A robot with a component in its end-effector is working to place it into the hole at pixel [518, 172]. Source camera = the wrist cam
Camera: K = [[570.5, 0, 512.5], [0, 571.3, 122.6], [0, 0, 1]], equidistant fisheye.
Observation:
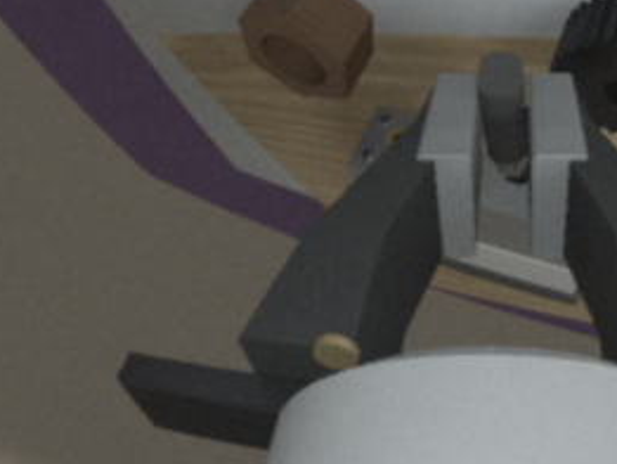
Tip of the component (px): [510, 164]
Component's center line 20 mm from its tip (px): [505, 127]
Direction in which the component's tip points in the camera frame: [0.05, 0.52, 0.85]
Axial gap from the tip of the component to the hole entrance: 25 mm
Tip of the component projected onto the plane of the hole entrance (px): [511, 202]
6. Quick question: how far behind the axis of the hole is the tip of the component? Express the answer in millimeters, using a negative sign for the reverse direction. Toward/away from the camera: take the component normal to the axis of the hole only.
-11
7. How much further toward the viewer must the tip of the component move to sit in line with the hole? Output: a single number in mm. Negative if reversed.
-11
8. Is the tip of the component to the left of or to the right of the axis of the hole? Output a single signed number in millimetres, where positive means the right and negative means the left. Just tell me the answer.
-2
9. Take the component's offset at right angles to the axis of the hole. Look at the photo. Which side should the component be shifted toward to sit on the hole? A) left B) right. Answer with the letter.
B
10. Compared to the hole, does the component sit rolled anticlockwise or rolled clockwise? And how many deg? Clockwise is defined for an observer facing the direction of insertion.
18 degrees anticlockwise
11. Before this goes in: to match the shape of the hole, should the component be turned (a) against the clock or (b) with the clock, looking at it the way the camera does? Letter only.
b
